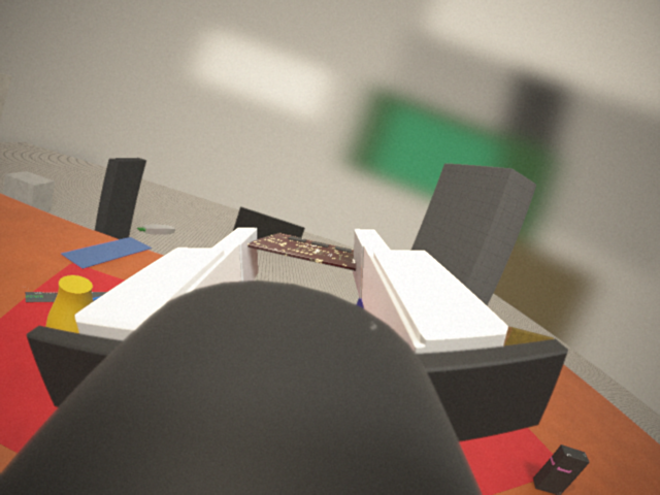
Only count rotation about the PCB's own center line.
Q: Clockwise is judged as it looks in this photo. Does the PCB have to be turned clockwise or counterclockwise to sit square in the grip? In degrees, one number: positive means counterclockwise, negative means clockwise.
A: +11
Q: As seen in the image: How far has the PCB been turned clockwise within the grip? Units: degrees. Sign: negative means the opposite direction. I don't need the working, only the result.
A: +11
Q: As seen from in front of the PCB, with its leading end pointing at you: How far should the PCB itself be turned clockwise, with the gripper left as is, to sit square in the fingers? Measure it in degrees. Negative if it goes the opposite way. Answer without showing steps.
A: +11
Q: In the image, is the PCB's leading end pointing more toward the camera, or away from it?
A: Away
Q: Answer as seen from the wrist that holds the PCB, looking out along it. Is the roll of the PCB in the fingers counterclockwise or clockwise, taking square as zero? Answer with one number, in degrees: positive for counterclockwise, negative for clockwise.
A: -11
